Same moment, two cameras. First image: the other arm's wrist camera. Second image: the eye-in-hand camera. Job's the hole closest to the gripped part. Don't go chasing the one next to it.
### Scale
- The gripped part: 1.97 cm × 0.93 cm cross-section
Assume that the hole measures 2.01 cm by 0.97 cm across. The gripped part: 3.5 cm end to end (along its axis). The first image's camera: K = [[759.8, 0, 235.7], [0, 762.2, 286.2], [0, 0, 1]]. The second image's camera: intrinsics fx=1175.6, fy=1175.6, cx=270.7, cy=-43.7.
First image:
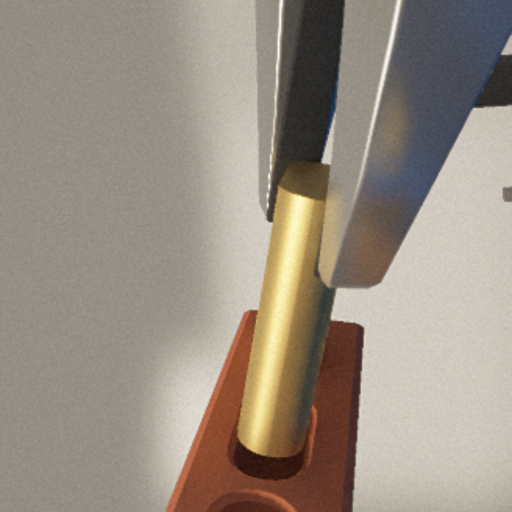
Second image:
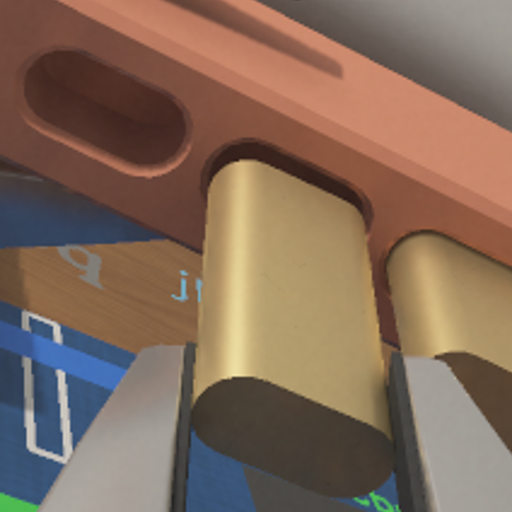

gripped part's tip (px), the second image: (287, 212)
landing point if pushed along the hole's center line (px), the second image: (286, 202)
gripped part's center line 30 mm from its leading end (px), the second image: (293, 397)
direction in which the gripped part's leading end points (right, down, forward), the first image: [-0.14, 0.91, 0.38]
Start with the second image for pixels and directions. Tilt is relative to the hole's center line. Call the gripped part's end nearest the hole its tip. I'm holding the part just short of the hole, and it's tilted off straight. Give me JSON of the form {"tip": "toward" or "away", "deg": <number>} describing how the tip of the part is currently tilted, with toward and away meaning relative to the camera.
{"tip": "toward", "deg": 6}
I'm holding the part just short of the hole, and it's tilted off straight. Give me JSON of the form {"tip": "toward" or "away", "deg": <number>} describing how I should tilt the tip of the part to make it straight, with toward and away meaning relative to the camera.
{"tip": "away", "deg": 6}
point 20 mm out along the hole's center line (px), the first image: (284, 307)
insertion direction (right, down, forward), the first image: [-0.05, 0.91, 0.42]
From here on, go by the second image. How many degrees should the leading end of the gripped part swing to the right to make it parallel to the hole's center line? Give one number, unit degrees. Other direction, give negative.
0
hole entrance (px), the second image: (287, 201)
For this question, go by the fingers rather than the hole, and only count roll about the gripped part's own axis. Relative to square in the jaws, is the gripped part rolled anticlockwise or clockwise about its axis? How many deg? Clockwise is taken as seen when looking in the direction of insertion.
clockwise, 25 degrees
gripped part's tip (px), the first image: (275, 417)
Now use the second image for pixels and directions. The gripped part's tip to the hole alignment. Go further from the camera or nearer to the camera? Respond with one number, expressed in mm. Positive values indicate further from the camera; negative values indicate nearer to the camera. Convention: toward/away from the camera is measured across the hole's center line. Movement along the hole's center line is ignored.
0
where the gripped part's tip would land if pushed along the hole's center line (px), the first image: (274, 431)
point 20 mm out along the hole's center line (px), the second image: (290, 296)
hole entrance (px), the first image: (273, 431)
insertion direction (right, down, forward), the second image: [0.00, -0.28, 0.96]
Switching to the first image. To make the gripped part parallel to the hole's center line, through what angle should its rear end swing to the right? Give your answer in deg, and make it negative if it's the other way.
-5
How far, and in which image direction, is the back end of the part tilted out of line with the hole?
5° to the right
